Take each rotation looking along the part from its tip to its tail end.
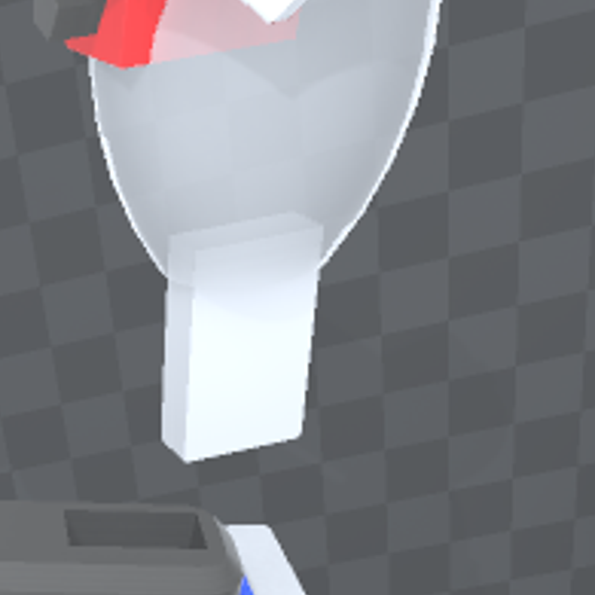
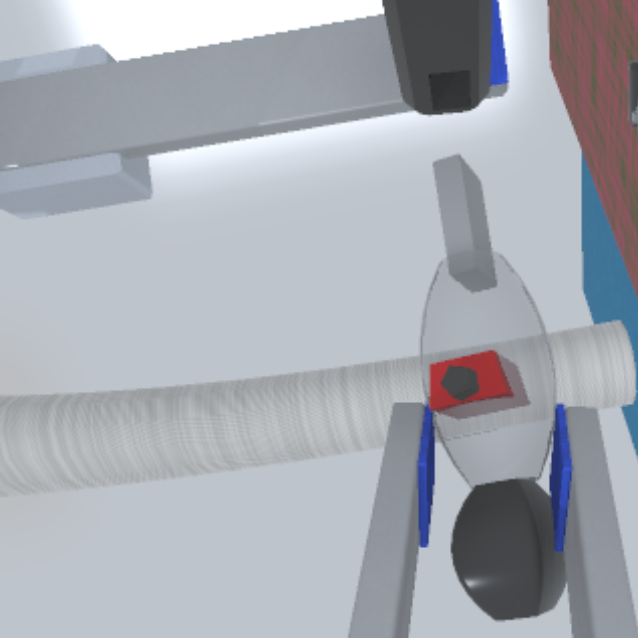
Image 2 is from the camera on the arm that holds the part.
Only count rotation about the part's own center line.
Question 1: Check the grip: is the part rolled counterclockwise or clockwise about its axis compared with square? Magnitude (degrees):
18.2° clockwise
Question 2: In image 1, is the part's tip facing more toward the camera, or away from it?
Away
